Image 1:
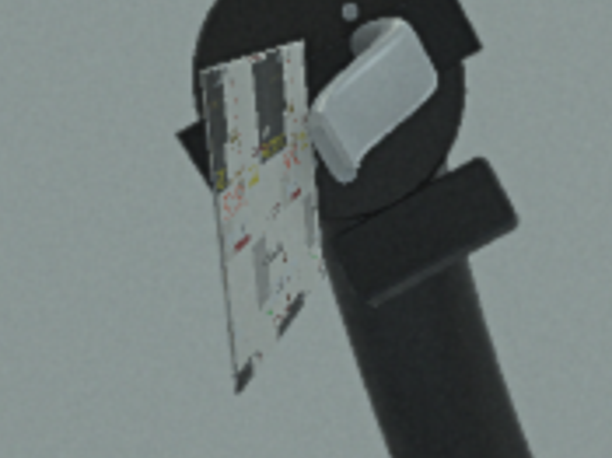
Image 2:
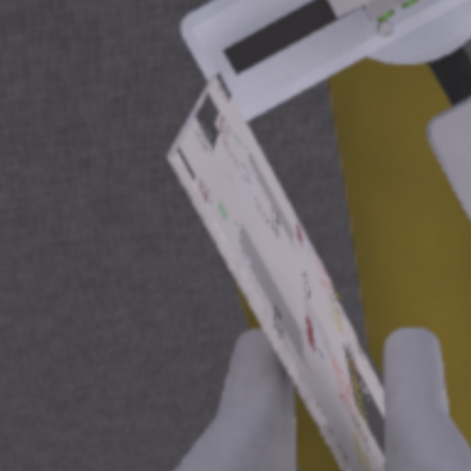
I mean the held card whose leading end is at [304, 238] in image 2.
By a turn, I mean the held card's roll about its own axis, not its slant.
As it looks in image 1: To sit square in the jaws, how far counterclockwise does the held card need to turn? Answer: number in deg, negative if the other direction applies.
26.3

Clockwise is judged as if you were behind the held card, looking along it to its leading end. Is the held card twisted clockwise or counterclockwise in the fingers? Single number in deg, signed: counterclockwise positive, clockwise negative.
26.3

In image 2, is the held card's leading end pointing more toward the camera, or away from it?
away

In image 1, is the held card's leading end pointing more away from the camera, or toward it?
toward
